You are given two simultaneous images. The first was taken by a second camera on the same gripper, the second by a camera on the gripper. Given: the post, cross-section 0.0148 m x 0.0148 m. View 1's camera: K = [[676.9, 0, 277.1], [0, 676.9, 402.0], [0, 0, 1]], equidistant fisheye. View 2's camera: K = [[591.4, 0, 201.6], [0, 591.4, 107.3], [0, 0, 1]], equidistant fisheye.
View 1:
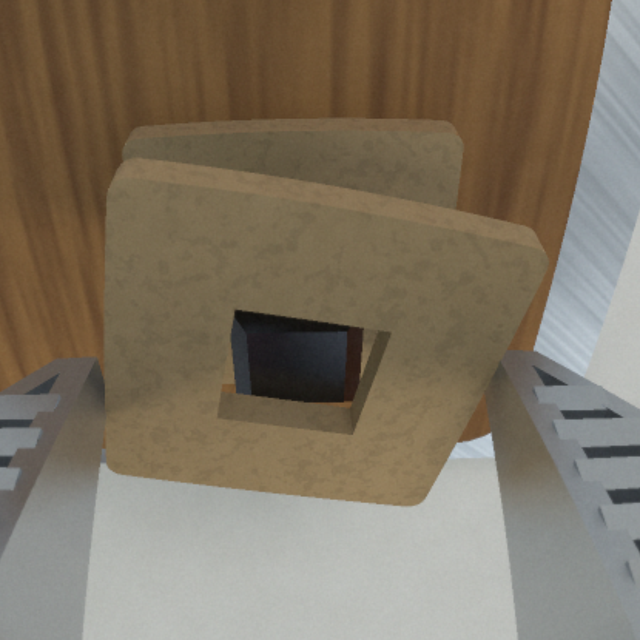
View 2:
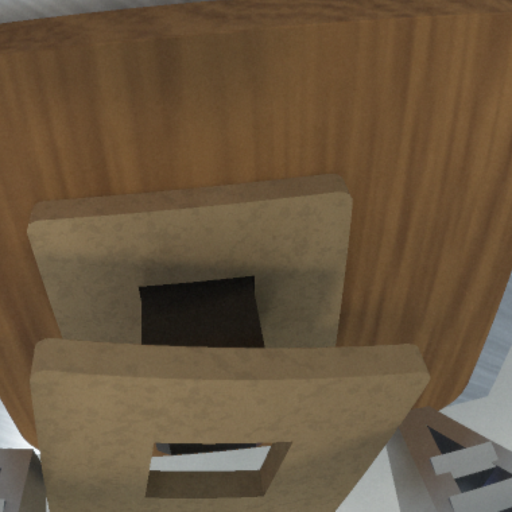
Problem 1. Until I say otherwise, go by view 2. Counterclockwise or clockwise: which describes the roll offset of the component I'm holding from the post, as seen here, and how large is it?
Clockwise, 12°.

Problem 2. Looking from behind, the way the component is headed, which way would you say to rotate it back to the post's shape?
Counterclockwise.

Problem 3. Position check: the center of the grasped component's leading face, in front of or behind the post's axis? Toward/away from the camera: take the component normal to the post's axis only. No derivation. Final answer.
Behind

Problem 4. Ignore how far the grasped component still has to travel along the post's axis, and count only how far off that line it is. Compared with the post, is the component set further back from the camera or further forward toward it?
Further back

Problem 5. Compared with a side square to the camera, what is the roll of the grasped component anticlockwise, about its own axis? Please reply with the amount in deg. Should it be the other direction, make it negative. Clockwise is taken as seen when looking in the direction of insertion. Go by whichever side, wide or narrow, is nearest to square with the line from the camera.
-11

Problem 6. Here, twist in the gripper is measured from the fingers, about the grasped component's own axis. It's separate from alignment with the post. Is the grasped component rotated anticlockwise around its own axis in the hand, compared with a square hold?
No
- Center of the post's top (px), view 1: (297, 369)
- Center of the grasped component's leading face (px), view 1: (298, 350)
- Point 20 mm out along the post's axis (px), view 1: (299, 517)
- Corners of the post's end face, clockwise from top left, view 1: (246, 333), (347, 331), (343, 402), (252, 403)
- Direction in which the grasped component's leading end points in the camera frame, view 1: [0.01, -0.72, 0.69]
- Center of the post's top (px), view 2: (211, 432)
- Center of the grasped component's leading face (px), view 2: (211, 444)
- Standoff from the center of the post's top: 0.2 mm
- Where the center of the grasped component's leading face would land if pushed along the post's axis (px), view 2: (211, 443)
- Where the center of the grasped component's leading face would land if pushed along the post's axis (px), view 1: (298, 349)

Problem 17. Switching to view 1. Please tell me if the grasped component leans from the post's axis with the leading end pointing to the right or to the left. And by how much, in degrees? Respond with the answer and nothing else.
0°
